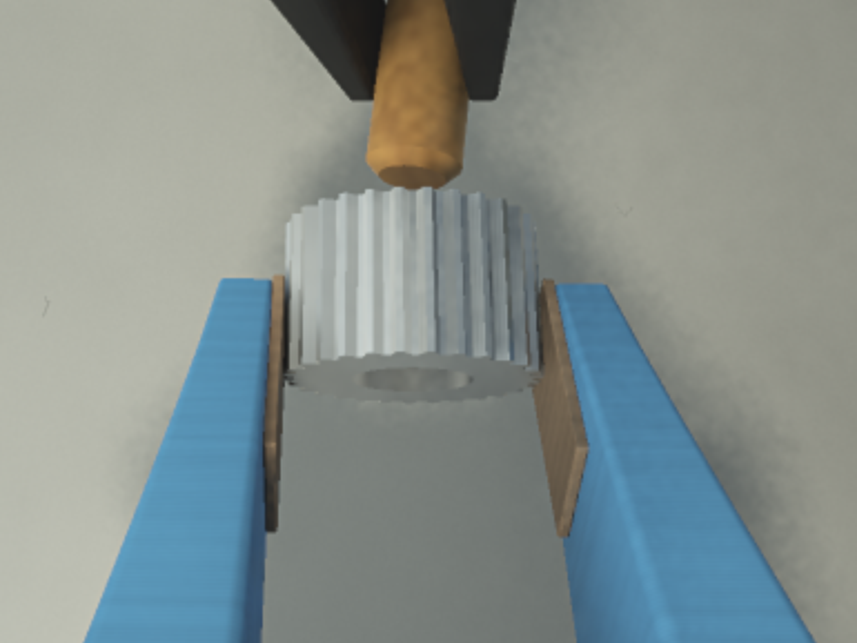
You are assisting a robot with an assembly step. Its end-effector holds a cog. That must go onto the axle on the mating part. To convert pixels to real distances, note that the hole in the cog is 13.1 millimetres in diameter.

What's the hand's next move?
Tilt the cog's tail end 7° left, pivoting on its leading end. Move the cog 5.5 mm away from the camera. Then push it straight on.
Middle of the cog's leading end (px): (410, 229)
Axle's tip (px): (412, 178)
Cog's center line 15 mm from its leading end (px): (411, 361)
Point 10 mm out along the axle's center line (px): (403, 257)
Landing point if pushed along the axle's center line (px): (417, 161)
